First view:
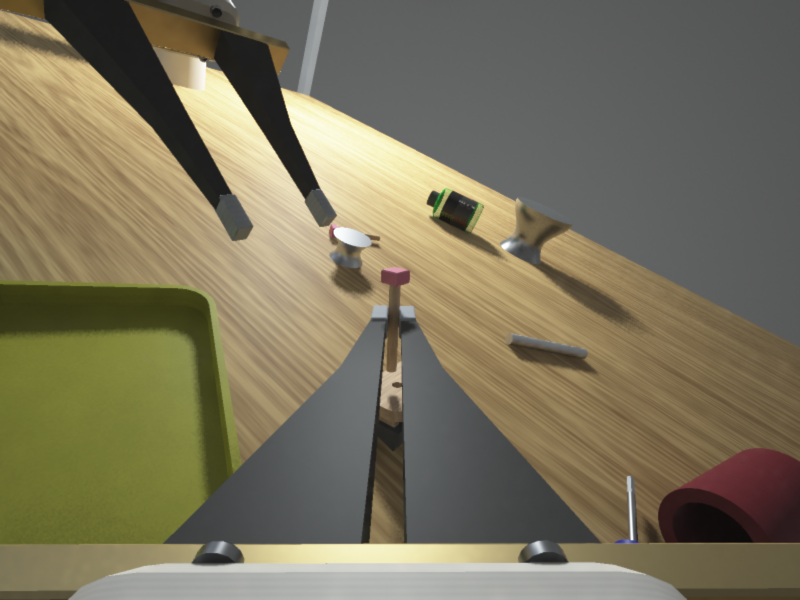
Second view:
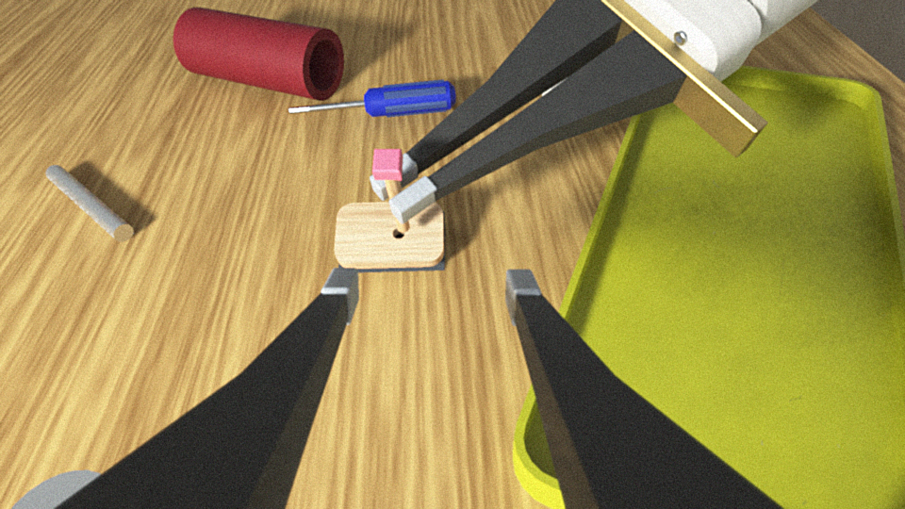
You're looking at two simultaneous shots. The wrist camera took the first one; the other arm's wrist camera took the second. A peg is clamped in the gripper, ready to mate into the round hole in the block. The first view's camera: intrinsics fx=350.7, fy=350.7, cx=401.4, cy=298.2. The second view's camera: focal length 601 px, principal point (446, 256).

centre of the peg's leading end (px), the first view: (391, 369)
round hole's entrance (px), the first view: (397, 384)
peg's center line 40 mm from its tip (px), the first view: (395, 277)
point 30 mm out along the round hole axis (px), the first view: (400, 319)
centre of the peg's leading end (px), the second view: (403, 226)
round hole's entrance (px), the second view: (398, 233)
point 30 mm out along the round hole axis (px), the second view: (387, 191)
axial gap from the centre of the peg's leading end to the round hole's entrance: 7.9 mm
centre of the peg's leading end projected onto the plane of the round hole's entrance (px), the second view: (406, 236)
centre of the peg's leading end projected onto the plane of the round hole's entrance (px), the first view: (390, 386)
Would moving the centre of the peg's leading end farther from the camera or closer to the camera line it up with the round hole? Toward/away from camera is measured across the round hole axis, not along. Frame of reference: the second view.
farther
